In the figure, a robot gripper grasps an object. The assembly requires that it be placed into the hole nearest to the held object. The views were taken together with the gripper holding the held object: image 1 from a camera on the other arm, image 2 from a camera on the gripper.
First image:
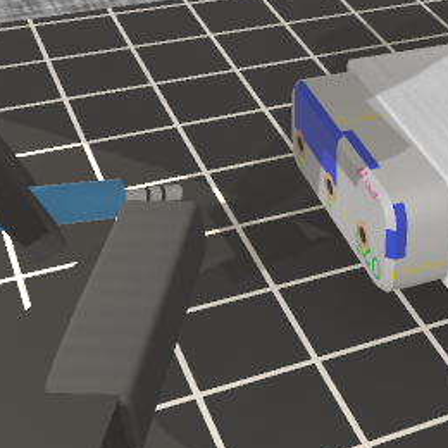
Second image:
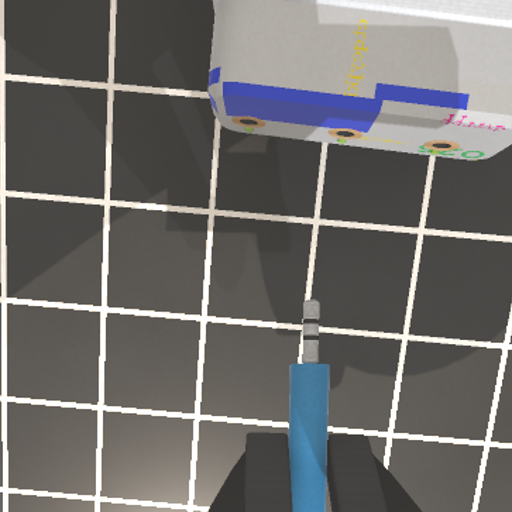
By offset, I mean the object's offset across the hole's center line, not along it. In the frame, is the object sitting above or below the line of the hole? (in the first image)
Above

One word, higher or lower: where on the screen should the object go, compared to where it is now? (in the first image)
lower

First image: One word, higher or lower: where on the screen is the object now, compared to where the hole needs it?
higher

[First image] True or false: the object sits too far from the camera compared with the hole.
False

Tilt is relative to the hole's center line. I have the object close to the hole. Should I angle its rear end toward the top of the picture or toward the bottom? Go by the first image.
Bottom

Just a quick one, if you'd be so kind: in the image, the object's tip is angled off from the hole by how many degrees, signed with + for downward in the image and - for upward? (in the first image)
+5°

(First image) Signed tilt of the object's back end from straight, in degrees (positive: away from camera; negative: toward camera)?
-11°

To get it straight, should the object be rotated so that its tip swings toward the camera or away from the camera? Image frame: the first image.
Toward the camera

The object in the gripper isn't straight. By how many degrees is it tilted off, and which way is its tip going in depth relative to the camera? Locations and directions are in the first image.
11°, tip away from the camera
